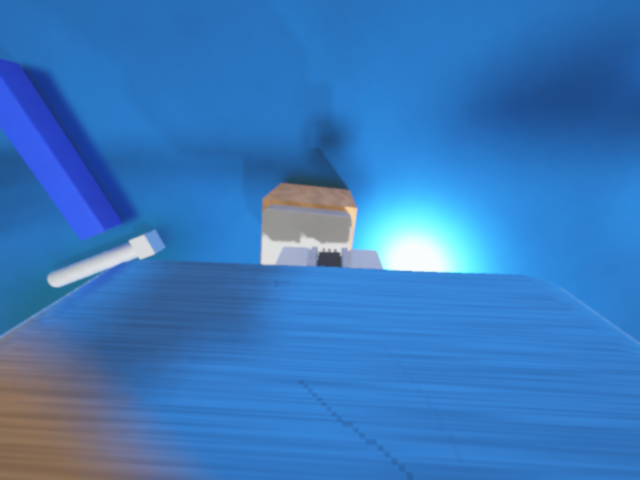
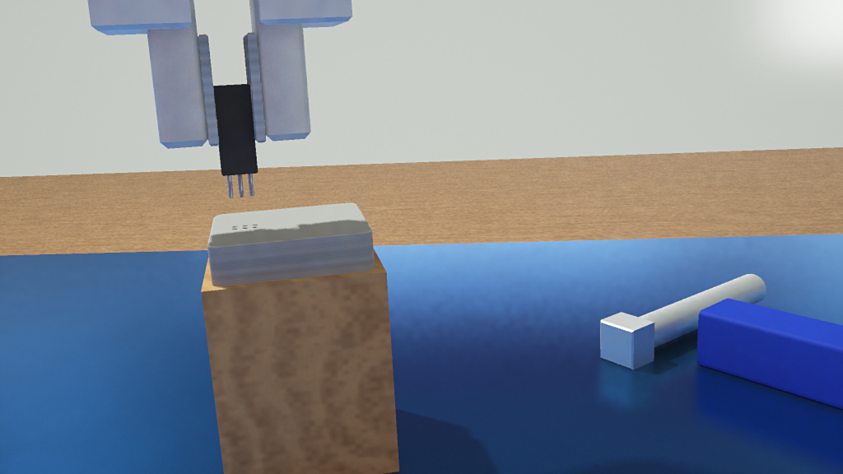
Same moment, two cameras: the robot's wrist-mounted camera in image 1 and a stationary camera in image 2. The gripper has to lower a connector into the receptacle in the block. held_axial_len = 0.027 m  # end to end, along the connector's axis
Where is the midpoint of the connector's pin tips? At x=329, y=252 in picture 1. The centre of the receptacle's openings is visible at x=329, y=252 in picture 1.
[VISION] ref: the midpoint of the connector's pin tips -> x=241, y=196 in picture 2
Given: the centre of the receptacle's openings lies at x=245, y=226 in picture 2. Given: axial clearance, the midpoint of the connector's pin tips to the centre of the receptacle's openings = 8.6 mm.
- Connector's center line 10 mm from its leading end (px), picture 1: x=329, y=263
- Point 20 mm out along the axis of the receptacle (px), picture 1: x=328, y=271
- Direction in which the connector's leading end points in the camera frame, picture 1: [0.05, -0.36, 0.93]
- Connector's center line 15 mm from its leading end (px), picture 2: x=235, y=135
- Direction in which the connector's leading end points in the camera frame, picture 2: [0.05, 0.98, 0.21]
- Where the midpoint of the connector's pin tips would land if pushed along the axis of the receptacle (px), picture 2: x=245, y=229
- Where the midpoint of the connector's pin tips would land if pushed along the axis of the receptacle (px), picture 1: x=329, y=245
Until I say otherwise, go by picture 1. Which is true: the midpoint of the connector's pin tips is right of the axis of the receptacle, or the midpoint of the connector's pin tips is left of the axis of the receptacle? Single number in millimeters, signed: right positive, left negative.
0
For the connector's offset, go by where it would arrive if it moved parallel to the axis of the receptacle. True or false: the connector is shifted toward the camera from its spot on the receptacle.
True
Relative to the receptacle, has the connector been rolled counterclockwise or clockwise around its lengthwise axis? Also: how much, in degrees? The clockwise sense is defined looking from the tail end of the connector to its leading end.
4° counterclockwise
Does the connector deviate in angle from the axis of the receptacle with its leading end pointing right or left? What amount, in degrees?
1° right
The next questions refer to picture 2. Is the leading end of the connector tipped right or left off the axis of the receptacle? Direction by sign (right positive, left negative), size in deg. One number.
-1
